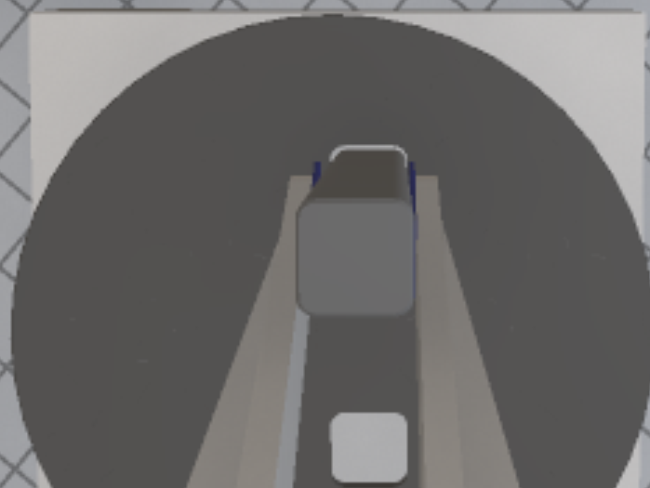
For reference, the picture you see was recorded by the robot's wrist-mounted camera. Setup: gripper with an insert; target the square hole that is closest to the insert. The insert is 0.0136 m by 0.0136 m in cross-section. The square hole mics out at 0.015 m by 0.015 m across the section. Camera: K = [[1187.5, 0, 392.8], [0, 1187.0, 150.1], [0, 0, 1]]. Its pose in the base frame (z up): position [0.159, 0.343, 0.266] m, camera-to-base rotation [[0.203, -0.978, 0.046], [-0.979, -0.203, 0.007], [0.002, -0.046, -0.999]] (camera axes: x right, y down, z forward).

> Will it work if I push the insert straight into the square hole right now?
Yes. It's lined up and straight, so push it straight in.

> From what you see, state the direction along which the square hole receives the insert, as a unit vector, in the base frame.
[0.11, 0.02, -0.99]

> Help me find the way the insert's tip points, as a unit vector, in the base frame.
[0.11, 0.02, -0.99]

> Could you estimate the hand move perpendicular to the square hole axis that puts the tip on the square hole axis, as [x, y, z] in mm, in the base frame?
[0.0, 0.3, 0.0]

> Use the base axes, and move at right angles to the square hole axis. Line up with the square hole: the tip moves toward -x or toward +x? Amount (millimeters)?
0.0 mm

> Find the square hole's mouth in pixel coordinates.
(368, 184)

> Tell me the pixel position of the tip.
(370, 184)

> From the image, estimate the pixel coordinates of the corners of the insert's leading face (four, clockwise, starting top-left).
(337, 151), (403, 151), (403, 217), (337, 217)

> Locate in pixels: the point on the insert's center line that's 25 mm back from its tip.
(367, 198)

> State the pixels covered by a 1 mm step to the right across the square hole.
5.2

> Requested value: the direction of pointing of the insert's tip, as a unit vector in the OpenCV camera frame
[0.00, -0.06, 1.00]

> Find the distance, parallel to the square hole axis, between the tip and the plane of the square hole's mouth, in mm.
Can't tell exactly from nearly end-on: roughly 0 to 8 mm. A look from the side would settle it.

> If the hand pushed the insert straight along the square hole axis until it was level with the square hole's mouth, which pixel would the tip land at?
(370, 184)

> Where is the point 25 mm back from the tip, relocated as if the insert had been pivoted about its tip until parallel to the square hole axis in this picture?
(367, 197)
